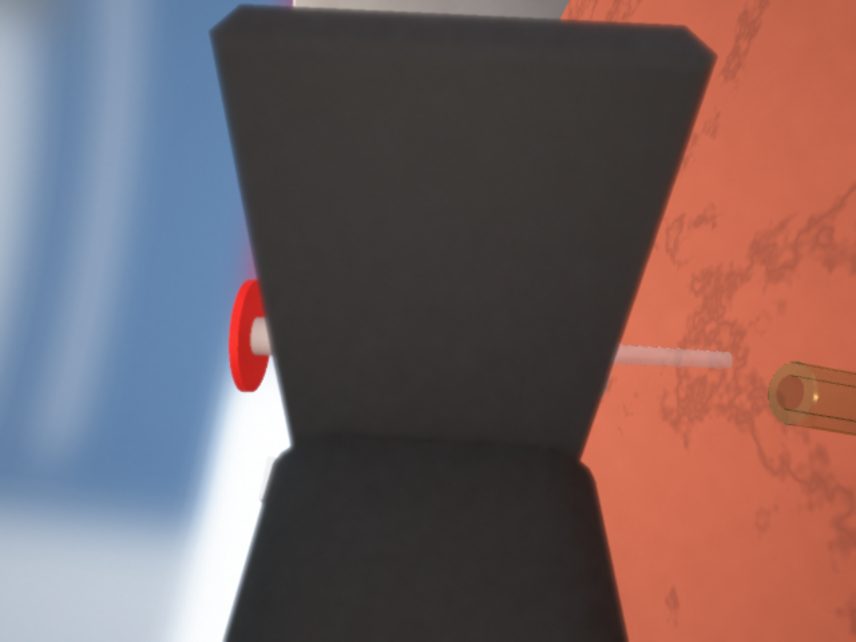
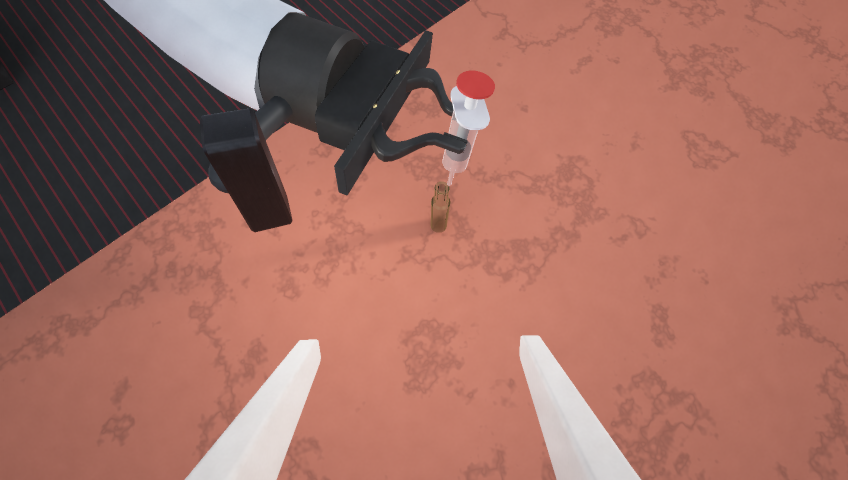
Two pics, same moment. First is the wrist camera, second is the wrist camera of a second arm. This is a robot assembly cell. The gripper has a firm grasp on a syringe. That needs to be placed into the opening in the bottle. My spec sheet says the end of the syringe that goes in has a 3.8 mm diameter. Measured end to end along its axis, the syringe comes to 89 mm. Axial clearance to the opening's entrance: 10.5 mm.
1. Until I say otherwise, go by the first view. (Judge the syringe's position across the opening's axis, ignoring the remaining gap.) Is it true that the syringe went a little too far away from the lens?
Yes

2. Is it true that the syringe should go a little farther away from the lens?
No

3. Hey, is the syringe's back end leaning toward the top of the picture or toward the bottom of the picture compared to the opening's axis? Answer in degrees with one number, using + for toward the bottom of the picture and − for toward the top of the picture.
7

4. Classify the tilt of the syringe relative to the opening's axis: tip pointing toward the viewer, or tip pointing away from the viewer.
toward

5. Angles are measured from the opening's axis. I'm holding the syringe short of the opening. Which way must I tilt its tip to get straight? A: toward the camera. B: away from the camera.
B

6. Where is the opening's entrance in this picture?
[789, 392]

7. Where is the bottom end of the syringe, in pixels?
[728, 360]

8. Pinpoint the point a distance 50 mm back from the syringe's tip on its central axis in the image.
[459, 346]

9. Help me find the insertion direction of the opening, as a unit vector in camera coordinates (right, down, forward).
[0.97, 0.17, 0.15]

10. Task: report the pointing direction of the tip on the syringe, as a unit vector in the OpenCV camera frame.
[1.00, 0.05, -0.01]

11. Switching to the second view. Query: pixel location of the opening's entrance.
[442, 187]

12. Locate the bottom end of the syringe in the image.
[449, 184]

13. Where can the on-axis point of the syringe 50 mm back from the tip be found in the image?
[461, 136]

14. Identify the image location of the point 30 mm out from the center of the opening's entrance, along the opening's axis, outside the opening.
[443, 168]

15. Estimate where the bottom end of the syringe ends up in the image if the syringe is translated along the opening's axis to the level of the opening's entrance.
[448, 190]

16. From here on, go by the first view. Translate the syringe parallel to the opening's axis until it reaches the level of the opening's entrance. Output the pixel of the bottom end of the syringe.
[778, 369]

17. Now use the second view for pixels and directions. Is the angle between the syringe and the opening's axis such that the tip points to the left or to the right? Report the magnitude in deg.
left, 5°

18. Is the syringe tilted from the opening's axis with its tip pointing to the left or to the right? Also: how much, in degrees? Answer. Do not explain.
left, 5°

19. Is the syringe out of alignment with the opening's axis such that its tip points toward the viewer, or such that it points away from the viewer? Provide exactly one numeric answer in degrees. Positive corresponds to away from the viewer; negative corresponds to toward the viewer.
-10

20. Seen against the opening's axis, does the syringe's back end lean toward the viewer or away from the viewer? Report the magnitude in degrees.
away, 10°

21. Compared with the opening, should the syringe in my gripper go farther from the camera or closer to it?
It should go farther from the camera.

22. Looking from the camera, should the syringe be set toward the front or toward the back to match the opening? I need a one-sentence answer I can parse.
It should be set toward the back.
